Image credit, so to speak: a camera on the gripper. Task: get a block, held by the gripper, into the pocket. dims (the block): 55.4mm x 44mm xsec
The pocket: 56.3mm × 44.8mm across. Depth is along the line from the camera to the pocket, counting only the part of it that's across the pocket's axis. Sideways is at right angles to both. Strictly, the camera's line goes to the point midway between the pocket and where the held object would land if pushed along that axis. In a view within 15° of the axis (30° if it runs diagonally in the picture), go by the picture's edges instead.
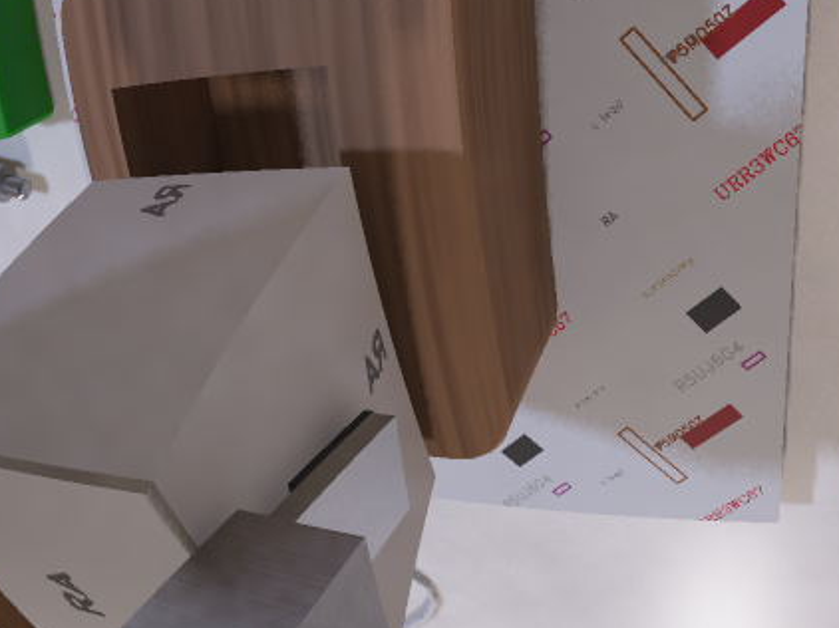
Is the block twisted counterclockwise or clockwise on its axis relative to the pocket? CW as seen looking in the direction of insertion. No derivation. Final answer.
clockwise
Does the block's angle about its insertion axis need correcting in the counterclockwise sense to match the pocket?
Yes.
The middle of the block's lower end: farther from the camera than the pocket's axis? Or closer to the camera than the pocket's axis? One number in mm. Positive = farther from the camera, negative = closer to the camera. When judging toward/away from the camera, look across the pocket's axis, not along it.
-0.5
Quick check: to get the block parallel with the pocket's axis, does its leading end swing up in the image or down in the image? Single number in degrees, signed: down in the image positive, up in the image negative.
+9
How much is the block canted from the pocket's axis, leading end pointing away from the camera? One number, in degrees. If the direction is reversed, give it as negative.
+2
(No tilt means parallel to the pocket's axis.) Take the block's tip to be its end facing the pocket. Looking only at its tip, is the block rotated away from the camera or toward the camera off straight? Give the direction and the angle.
Away from the camera, 2°
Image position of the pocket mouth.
[243, 256]
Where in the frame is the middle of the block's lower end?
[265, 339]
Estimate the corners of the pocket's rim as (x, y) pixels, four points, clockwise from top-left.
[111, 88], [326, 65], [400, 417], [200, 391]
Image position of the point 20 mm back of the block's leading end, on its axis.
[212, 437]
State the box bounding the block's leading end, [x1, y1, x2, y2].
[101, 169, 431, 469]
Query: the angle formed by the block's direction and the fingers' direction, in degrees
21
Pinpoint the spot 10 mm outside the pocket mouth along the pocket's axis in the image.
[207, 288]
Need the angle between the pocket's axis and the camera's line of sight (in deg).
47
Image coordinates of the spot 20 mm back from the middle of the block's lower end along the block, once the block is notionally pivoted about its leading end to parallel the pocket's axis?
[192, 422]
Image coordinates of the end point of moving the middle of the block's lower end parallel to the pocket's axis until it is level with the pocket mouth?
[290, 311]
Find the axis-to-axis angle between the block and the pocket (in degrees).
10
